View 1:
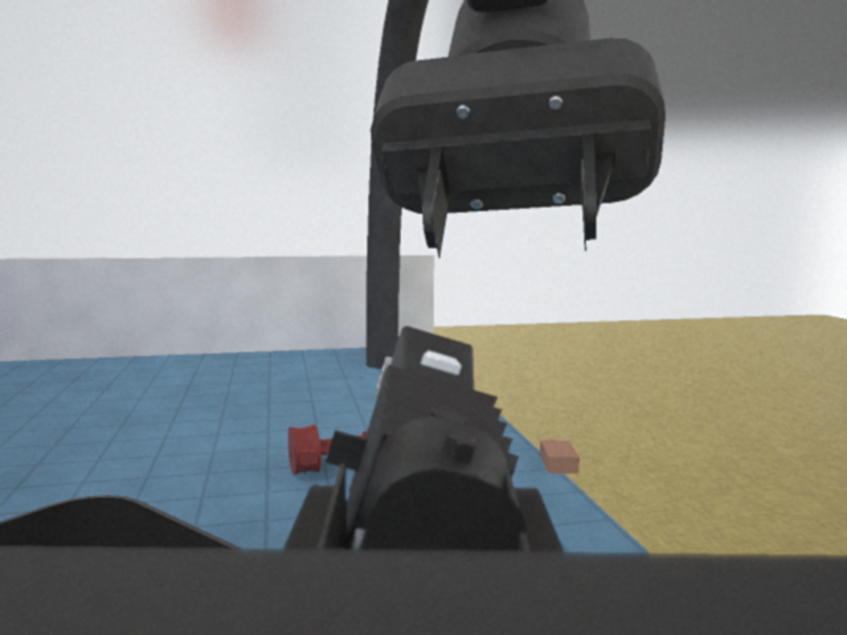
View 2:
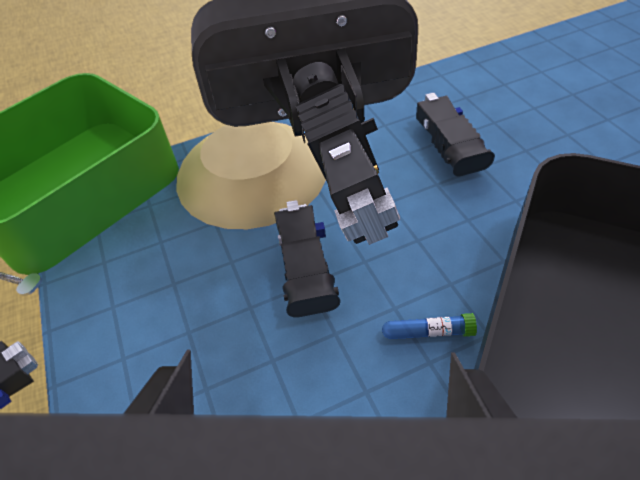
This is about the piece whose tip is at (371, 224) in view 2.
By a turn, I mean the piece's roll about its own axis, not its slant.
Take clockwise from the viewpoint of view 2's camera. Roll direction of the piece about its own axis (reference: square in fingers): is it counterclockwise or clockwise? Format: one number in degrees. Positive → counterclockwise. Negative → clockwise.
17
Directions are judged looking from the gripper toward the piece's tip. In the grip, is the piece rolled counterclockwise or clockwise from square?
clockwise
